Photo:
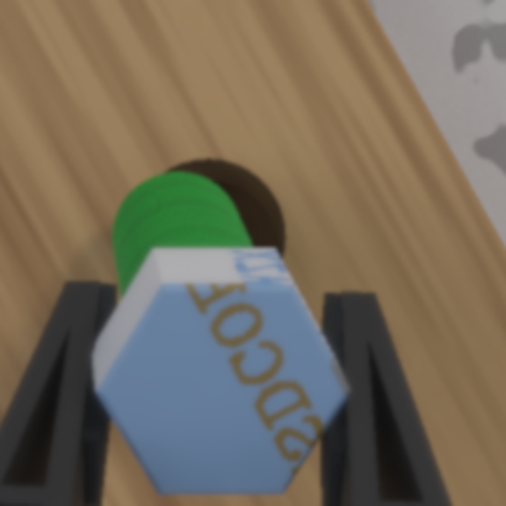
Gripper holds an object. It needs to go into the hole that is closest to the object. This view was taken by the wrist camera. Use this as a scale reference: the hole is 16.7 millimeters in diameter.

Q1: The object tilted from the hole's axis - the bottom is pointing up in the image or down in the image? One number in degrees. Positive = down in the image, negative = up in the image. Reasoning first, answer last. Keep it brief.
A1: Bottom at (176, 235)
50 mm back along its center line: (222, 386)
If it were straight, that would be at (163, 173)
The difference has a component of 210.4 px down in the image
At about 12.63 px/mm, that's 210.4 / 12.63 = 16.7 mm
Its back end leans asin(16.7 / 50) = 20° that way, so its bottom points up in the image
Final answer: -20
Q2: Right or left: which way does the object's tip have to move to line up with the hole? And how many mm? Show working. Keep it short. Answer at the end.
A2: Bottom at (176, 235), hole at (208, 236)
Gap along the axis ≈ 2.5 mm
Pushed straight in, it lands at (177, 238)
Its miss has a component of 30.9 px left
Scale that way ≈ 9.34 px/mm
Offset = 30.9 / 9.34 = 3.3 mm
Final answer: 3.3 mm right
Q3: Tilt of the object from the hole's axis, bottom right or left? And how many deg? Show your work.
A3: Bottom at (176, 235)
50 mm back along its center line: (222, 386)
If it were straight, that would be at (163, 173)
The difference has a component of 59.2 px right
At about 12.61 px/mm, that's 59.2 / 12.61 = 4.7 mm
Its back end leans asin(4.7 / 50) = 5° that way, so its bottom points left
Final answer: 5 degrees left
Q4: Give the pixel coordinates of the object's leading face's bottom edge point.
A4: (175, 298)
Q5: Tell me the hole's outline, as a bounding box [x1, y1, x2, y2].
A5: [130, 159, 285, 313]
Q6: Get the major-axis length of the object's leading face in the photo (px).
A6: 129
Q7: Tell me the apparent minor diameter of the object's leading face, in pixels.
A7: 125
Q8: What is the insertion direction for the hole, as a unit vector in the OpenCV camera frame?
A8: [0.00, -0.02, 1.00]
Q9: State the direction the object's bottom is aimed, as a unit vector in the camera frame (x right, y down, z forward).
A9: [-0.09, -0.35, 0.93]
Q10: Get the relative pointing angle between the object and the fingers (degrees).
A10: 23
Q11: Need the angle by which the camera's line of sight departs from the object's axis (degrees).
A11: 15
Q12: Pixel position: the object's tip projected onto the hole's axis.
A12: (208, 234)
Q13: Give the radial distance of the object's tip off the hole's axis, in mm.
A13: 3.3
